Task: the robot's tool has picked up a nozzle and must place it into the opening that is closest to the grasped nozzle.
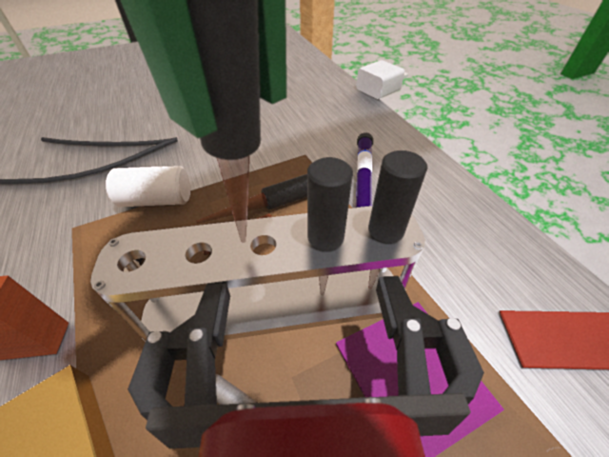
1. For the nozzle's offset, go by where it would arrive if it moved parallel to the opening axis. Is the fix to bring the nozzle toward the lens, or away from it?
Away from the lens, 3 mm.
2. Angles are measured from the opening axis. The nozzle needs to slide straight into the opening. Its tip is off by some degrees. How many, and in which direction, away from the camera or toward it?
6.6 degrees, away from the camera.
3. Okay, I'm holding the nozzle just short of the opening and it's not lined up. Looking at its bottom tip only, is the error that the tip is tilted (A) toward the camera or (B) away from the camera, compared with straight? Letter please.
B
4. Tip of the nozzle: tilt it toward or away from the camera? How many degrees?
Toward, 6.6°
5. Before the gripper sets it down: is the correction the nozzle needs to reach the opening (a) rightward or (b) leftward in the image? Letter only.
a
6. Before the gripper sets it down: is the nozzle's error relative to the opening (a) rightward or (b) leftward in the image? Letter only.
b
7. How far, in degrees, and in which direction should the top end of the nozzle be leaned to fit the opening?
4.1° to the left
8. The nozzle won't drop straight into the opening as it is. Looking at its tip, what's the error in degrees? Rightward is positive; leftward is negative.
-4.1°
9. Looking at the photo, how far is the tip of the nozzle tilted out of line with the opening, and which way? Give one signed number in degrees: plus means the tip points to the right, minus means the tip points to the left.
-4.1°
